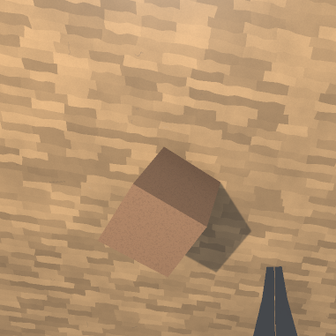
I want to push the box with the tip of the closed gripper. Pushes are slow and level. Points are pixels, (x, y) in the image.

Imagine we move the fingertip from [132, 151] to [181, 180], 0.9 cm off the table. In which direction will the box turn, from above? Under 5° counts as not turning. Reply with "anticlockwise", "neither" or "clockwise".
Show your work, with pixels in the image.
In the image, it goes mostly right.
The center of mass is at [165, 208]. Projected to the push's height, it's at [174, 192].
The push's line passes above the center of mass.
Pushing right, above the center of mass, turns it clockwise.
Answer: clockwise
